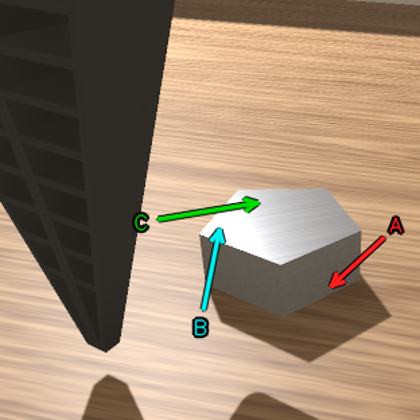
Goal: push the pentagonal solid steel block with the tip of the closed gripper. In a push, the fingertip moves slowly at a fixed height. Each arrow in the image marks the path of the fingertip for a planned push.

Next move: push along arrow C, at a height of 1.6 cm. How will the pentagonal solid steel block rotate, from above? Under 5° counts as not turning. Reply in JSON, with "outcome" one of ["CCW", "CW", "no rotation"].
{"outcome": "CW"}

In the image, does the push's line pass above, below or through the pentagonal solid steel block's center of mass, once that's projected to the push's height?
Above it

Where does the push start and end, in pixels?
From (159, 219) to (256, 203)
